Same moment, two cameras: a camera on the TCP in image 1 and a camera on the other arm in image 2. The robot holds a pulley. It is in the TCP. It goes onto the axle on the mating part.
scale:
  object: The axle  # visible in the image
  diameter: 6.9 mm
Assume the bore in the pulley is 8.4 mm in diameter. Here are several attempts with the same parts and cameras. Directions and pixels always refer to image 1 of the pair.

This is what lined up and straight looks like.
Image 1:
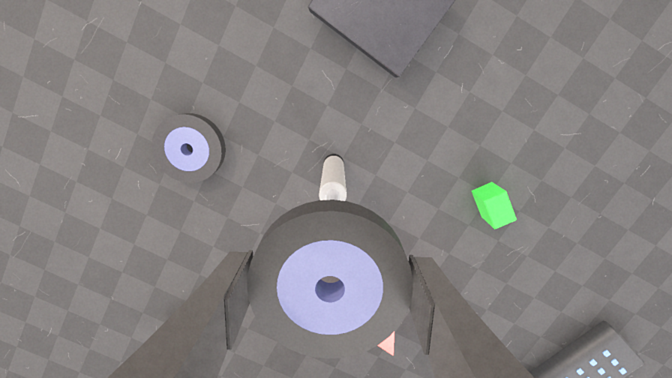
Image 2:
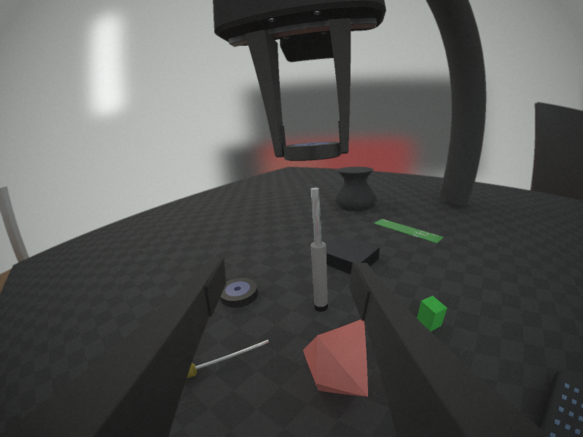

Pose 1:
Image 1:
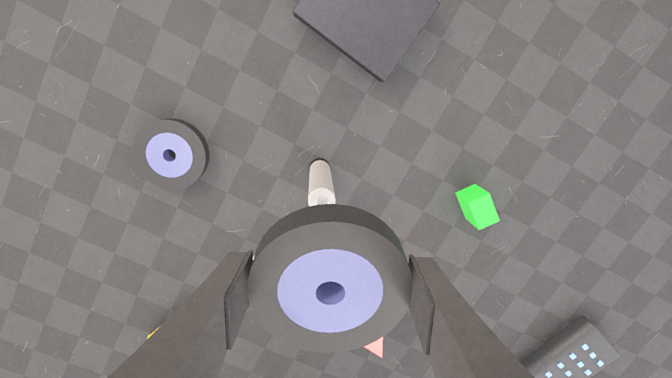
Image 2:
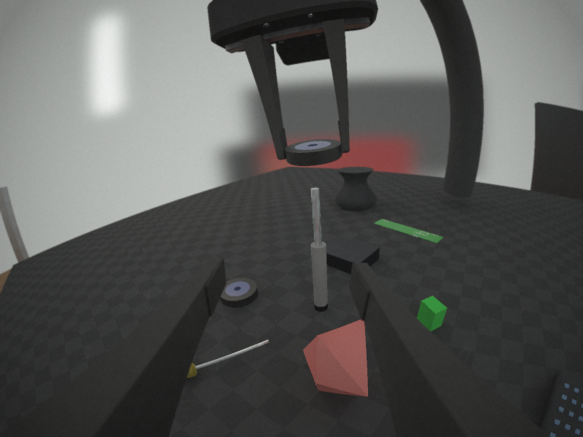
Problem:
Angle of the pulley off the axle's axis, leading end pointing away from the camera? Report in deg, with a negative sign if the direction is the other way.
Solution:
-9
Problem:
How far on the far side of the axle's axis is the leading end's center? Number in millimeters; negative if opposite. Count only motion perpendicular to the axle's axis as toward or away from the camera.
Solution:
-3.2
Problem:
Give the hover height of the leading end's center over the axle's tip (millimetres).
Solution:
25.8

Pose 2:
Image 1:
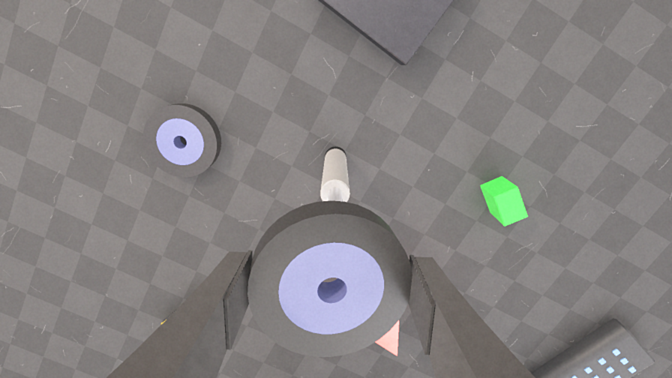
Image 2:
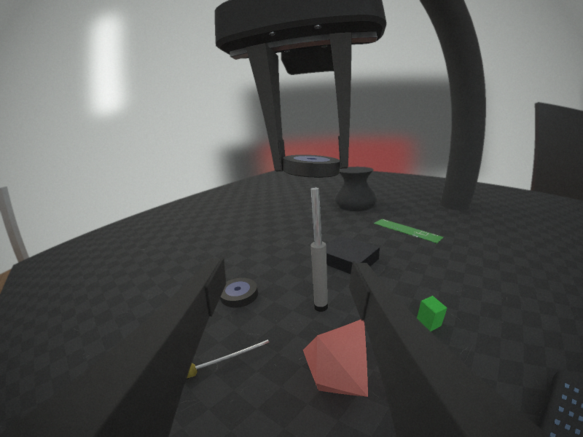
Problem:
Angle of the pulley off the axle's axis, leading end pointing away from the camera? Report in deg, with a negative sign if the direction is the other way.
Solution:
0
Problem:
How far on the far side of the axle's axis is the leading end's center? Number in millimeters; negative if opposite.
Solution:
1.6
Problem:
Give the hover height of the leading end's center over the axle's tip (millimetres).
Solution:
15.0
